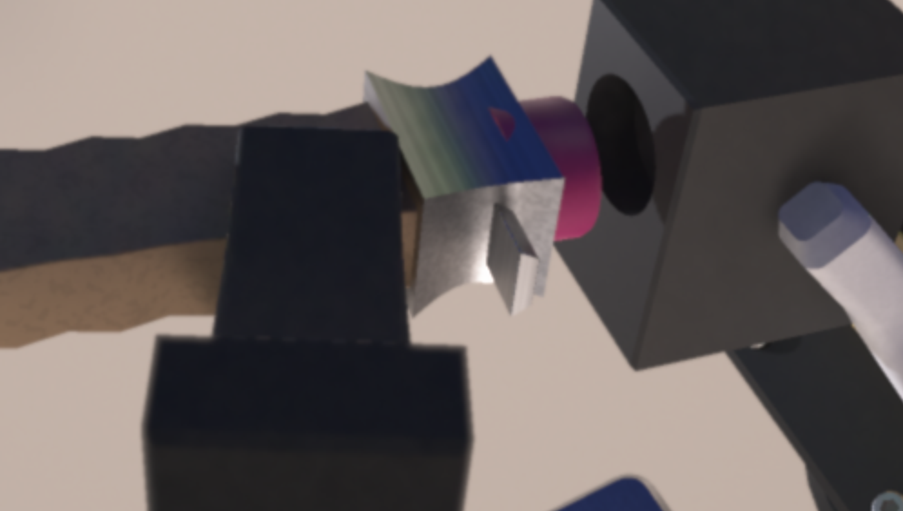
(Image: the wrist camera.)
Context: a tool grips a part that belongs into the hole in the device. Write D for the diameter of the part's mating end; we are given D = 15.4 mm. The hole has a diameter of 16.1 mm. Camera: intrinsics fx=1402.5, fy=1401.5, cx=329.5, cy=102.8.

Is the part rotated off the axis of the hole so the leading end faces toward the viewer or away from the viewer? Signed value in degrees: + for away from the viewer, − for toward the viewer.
-3

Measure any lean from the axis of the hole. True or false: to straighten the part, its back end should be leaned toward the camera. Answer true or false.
true

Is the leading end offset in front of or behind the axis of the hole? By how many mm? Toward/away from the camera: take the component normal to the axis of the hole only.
in front, 4 mm

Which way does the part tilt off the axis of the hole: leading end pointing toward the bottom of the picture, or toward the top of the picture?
down

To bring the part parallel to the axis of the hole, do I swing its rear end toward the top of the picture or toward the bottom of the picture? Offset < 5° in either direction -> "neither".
neither
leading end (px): [572, 165]
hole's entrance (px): [619, 144]
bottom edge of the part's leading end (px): [582, 232]
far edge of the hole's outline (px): [588, 150]
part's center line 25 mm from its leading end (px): [348, 197]
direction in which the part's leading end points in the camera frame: [0.97, -0.12, 0.22]
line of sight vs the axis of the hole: 63°
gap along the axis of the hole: 8 mm
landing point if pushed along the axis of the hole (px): [636, 154]
